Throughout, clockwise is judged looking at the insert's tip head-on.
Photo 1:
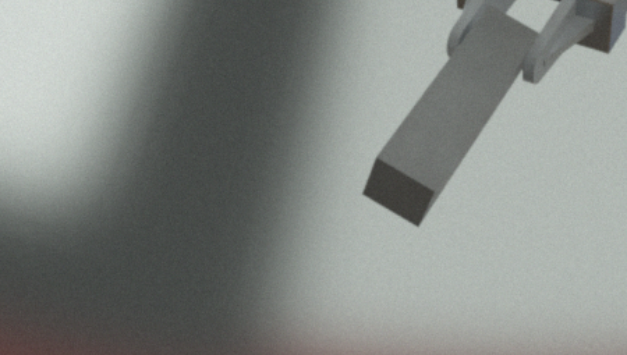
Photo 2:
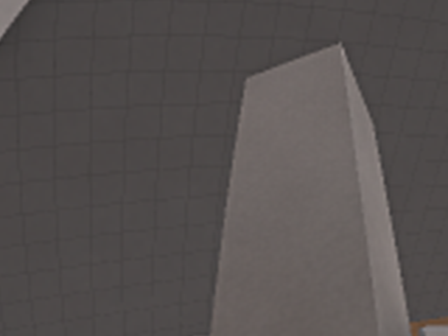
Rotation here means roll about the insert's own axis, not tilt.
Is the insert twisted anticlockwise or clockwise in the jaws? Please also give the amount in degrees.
clockwise, 18.7 degrees
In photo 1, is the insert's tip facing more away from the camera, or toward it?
toward
